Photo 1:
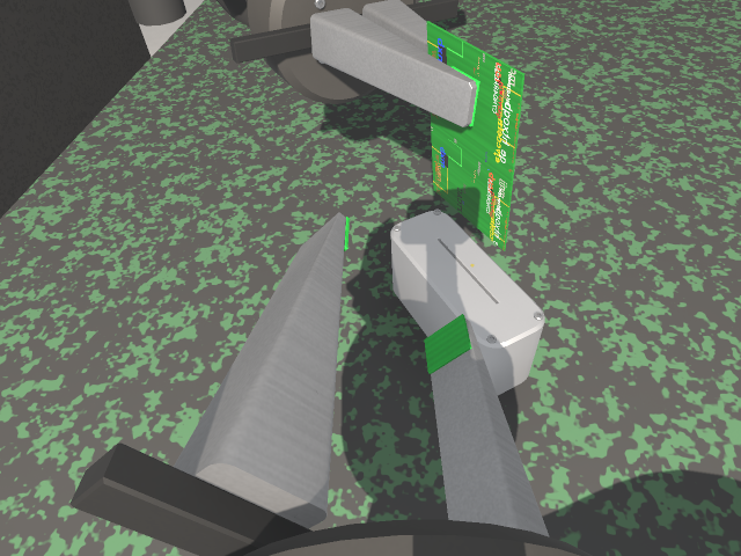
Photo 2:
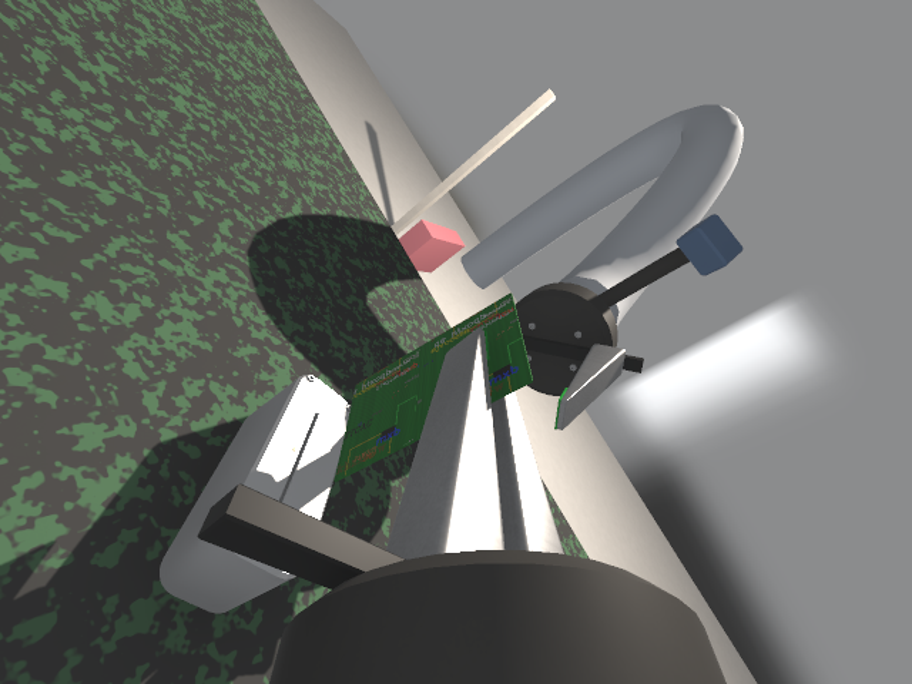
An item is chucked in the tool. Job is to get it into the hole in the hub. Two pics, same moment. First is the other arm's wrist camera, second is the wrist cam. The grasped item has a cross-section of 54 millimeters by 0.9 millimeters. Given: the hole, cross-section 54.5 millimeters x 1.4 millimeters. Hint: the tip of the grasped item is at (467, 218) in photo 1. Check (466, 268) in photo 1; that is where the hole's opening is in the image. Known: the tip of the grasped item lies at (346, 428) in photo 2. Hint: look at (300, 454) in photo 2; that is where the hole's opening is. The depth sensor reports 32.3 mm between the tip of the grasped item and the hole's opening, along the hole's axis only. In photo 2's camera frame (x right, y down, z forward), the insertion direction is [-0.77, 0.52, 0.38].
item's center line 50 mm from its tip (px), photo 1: (469, 130)
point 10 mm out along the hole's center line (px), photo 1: (467, 254)
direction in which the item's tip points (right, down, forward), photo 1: [0.12, 0.63, 0.76]
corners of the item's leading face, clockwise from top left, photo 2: (355, 386), (356, 387), (335, 479), (334, 478)
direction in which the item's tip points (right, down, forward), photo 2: [-0.82, 0.47, 0.33]
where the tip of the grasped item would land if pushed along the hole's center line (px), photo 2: (298, 459)
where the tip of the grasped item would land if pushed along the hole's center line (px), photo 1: (462, 265)
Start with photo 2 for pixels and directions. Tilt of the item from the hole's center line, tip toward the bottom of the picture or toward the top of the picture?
up
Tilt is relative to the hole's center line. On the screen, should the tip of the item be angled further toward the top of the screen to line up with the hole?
No
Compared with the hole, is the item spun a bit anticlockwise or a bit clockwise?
anticlockwise
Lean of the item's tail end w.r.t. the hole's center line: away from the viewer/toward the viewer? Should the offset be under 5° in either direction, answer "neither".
neither
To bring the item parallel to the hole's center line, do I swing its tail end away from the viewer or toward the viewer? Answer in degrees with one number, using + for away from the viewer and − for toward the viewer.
-3
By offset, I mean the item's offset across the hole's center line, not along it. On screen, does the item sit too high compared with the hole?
No
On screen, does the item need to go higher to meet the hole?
Yes
